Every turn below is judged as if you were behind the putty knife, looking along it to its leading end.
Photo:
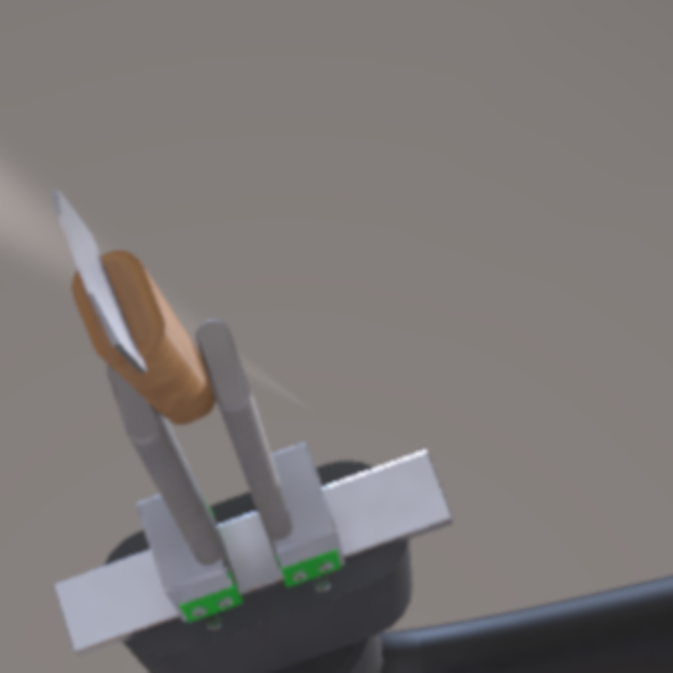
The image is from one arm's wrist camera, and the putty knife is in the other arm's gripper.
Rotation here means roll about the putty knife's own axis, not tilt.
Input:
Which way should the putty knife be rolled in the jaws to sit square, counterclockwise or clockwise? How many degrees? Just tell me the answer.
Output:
Counterclockwise, 2°
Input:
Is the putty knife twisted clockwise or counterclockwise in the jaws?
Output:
Clockwise
